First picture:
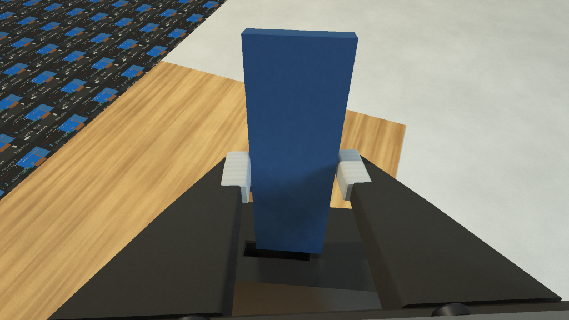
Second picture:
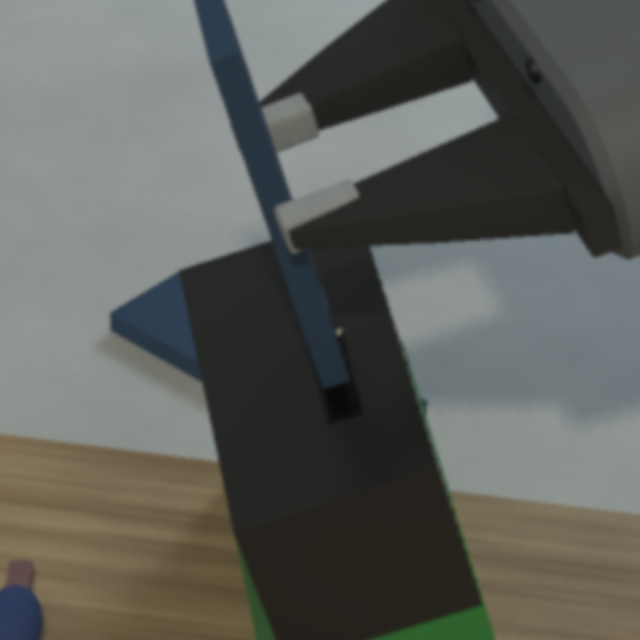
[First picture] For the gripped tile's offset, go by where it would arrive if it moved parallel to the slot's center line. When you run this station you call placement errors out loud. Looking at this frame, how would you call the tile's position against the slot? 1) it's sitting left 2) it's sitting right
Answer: 2
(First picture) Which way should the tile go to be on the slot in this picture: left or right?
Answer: left
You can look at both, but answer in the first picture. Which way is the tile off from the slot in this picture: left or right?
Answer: right
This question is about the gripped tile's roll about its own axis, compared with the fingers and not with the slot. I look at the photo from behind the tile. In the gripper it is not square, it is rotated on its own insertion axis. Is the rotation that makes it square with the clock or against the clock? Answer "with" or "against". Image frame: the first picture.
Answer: against
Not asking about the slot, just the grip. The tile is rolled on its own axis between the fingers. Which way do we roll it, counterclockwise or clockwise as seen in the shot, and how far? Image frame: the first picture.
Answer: Counterclockwise, 7°
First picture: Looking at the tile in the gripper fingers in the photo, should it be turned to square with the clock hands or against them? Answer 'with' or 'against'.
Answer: against
